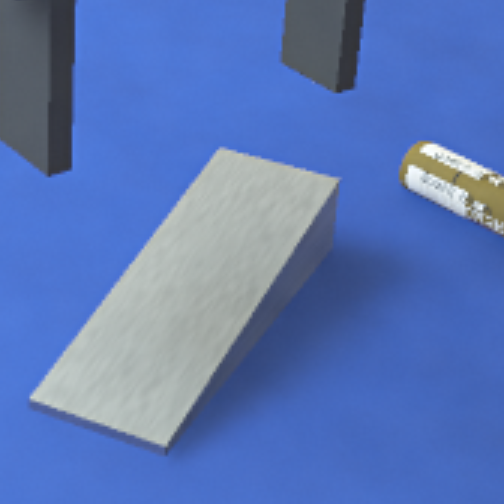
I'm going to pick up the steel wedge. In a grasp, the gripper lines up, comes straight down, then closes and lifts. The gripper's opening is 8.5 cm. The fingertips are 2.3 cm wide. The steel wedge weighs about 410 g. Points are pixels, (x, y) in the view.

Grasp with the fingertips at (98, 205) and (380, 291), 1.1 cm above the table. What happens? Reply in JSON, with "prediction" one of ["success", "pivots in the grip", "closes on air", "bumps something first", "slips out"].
{"prediction": "success"}
